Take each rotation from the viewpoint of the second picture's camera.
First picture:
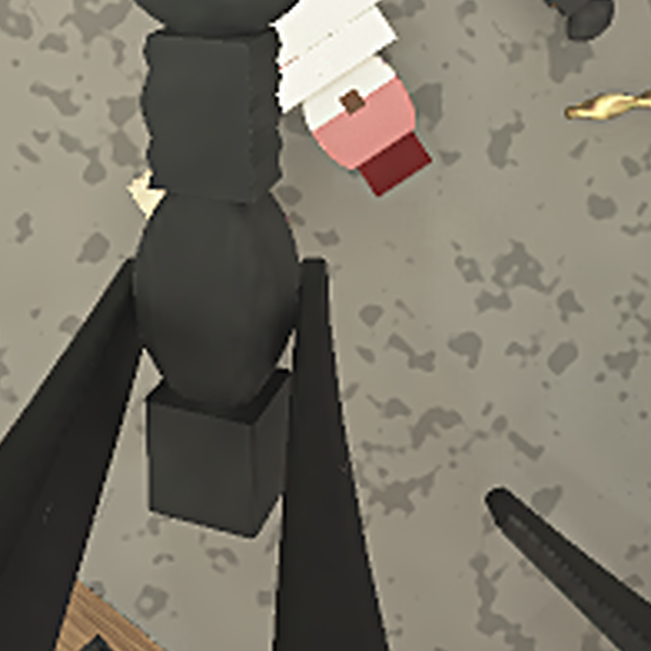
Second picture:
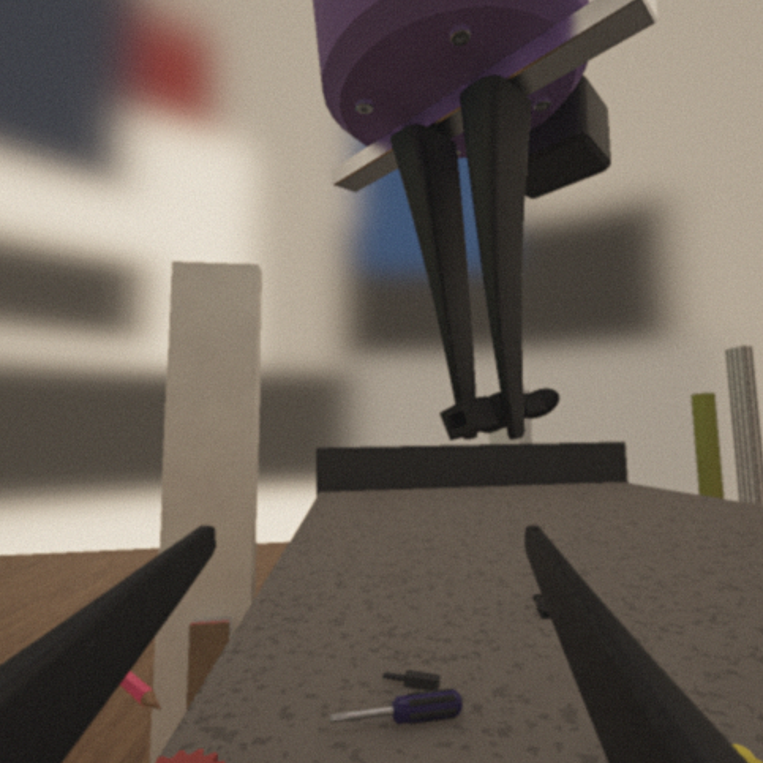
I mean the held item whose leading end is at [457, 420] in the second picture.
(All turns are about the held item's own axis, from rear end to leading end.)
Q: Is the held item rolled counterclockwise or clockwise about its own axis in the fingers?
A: counterclockwise

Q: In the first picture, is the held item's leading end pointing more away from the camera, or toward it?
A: away
